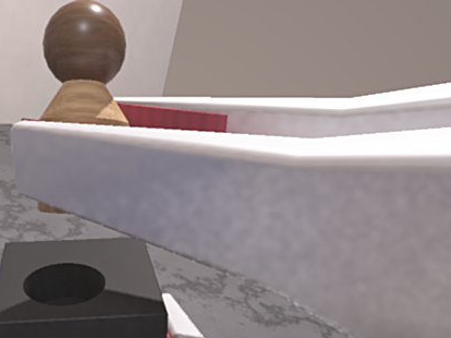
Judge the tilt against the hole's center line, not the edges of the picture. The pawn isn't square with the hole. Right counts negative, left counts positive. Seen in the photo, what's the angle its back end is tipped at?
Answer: -3°
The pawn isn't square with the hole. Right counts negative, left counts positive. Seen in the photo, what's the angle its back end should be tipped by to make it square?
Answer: 3°
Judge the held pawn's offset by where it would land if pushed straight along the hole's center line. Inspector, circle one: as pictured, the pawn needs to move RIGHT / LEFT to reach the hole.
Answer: Left
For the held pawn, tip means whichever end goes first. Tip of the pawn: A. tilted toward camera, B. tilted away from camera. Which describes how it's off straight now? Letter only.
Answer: A
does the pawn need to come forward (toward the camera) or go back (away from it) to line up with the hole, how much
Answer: back, 3.0 mm
